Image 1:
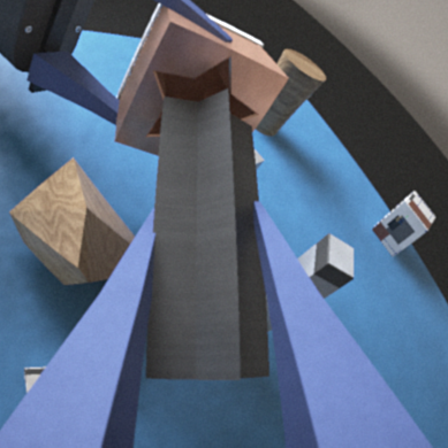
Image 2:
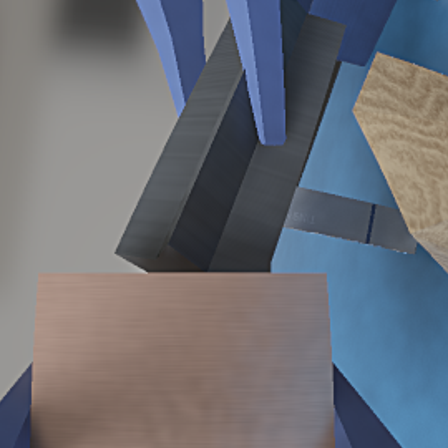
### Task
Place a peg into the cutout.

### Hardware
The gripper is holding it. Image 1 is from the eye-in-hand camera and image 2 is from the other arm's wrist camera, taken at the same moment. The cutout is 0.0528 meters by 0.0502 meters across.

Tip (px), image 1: (202, 120)
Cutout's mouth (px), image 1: (200, 109)
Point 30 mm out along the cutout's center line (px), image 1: (210, 144)
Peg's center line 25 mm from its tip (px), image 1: (202, 167)
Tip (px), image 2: (189, 282)
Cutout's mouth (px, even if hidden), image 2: (182, 305)
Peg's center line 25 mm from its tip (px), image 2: (219, 207)
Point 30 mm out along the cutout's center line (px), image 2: (182, 205)
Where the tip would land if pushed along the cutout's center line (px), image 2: (189, 306)
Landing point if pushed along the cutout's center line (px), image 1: (200, 113)

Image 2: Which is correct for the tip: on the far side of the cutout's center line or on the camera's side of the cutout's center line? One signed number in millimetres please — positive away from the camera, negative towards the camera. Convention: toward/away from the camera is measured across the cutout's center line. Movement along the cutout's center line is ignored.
1.4

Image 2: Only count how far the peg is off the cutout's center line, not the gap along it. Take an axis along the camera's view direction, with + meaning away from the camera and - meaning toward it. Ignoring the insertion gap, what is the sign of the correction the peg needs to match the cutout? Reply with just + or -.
-

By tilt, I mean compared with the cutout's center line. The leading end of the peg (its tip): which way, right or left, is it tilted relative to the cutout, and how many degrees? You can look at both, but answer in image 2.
Left, 21°

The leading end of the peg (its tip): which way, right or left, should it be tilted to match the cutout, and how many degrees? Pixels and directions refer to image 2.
Right, 21°

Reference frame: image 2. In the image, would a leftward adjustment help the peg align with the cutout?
Yes

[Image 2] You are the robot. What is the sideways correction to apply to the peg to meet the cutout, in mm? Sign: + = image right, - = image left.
-1.9 mm

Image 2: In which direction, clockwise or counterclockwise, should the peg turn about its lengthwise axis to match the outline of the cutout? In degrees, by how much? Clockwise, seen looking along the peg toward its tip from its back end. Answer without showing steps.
3° clockwise

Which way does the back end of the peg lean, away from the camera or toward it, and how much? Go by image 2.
Away from the camera, 3 degrees.

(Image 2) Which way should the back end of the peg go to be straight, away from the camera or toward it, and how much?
Toward the camera, 3 degrees.
